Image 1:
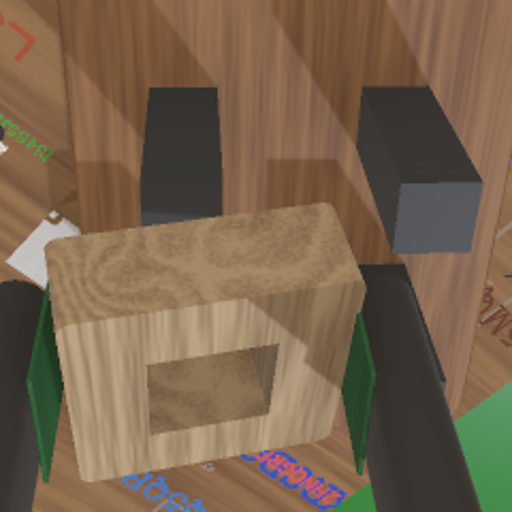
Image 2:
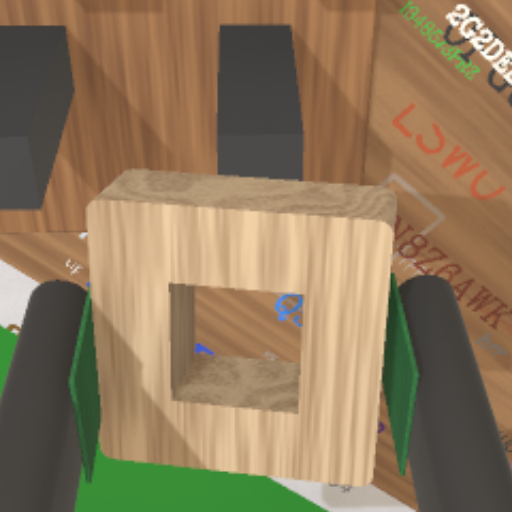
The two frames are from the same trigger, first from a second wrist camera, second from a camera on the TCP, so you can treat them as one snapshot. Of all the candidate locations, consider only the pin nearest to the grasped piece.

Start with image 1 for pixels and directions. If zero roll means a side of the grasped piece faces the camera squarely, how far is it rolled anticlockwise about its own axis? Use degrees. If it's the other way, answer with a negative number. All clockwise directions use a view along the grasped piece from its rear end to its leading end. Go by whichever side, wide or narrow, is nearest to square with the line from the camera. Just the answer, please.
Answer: -9
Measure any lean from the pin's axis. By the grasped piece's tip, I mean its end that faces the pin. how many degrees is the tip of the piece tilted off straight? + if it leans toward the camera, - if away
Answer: +16°
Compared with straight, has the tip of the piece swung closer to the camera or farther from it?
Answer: closer
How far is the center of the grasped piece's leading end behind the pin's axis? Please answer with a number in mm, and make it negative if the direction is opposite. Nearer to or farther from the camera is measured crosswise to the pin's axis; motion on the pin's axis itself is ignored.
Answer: -3
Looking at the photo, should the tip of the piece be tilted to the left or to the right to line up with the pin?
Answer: To the right.
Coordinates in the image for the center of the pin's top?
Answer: (182, 222)
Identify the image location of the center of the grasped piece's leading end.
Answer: (191, 310)
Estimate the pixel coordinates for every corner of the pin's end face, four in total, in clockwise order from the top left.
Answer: (139, 186), (223, 185), (223, 256), (143, 257)
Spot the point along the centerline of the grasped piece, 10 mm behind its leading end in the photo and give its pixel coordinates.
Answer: (204, 361)
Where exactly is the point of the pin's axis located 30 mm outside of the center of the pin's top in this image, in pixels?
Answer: (180, 313)
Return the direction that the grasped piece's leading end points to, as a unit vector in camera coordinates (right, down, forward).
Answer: [-0.23, -0.76, 0.61]
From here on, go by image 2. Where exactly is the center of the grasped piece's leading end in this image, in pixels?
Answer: (253, 305)
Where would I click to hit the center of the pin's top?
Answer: (260, 172)
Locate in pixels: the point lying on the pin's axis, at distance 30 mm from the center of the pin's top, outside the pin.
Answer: (264, 273)
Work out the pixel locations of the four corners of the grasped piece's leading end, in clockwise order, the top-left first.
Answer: (120, 167), (398, 187), (377, 432), (130, 406)
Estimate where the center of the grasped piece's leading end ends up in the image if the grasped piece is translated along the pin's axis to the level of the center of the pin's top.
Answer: (250, 187)
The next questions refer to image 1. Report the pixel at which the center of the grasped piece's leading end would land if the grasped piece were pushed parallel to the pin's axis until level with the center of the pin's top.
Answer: (191, 206)
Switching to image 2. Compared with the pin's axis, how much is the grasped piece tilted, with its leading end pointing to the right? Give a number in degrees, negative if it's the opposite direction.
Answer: 11
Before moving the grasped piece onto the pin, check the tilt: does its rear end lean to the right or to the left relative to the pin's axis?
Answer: left
